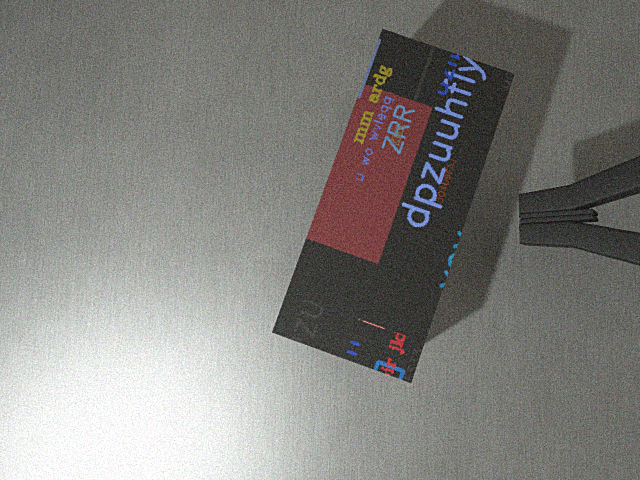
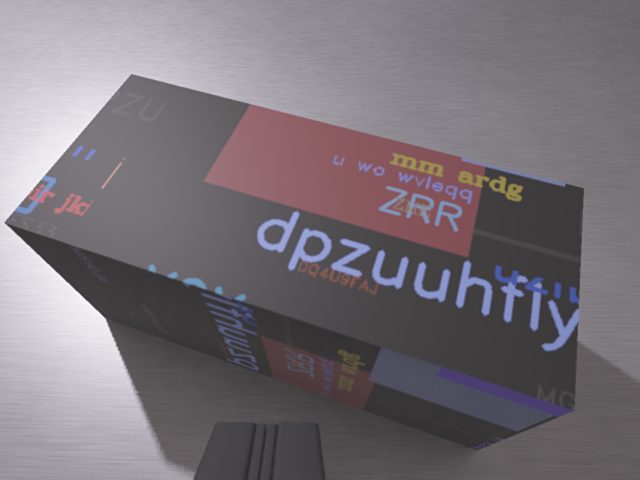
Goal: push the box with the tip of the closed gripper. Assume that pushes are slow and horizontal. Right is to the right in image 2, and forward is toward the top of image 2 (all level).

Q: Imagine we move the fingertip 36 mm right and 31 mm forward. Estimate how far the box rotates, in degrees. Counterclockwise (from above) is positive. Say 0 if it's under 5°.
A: 16

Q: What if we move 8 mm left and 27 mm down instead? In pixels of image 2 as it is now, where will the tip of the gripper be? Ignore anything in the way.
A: (246, 455)

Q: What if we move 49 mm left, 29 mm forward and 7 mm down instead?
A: (85, 320)

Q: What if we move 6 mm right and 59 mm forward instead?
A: (303, 212)
